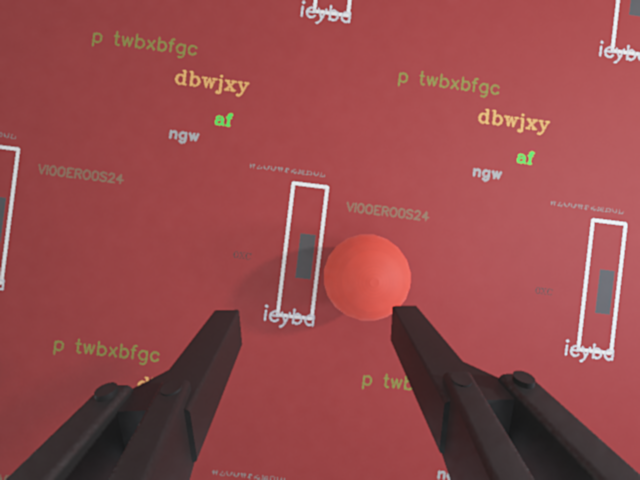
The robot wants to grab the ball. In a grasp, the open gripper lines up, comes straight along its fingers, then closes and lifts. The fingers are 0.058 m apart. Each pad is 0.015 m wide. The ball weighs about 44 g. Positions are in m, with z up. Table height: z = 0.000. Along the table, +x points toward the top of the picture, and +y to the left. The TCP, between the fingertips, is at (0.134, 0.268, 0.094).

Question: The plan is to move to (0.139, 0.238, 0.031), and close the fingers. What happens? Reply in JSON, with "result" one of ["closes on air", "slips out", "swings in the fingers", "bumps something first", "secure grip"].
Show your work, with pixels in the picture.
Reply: Open fingertips: (318, 288) and (414, 286)
Their height above the table: 0.031 m
Way in: clear.
The fingers overlap it by 0.020 m from their tips.
Width at the pads: 0.049 m
Once gripped, the pads press on it about 10° from head-on.
Weight: about 44 g
Center of mass: (366, 276)
The pads can hold that.
Answer: {"result": "secure grip"}

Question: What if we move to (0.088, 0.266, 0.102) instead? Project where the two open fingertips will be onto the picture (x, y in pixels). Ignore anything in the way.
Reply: (240, 462) and (402, 457)

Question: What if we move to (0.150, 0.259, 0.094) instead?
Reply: (265, 285) and (415, 282)

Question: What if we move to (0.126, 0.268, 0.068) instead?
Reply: (254, 329) and (377, 326)
